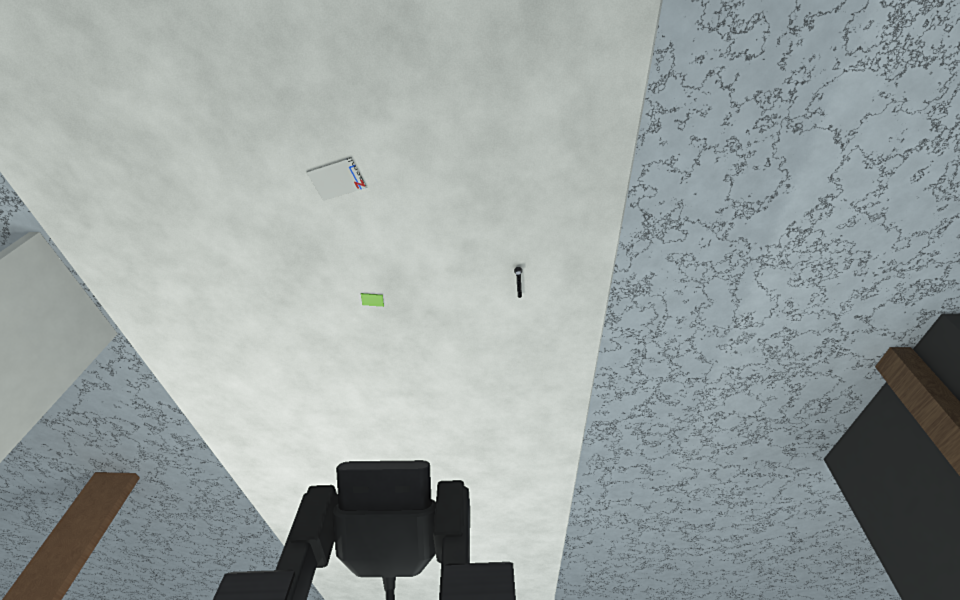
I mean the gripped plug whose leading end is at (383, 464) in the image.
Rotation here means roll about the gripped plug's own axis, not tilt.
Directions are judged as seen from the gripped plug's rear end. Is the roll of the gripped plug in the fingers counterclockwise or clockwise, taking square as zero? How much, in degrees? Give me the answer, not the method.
2° counterclockwise
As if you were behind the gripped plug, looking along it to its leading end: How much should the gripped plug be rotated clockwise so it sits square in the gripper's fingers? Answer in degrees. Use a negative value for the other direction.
2
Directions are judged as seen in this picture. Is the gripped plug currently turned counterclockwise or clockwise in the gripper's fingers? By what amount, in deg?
2° clockwise
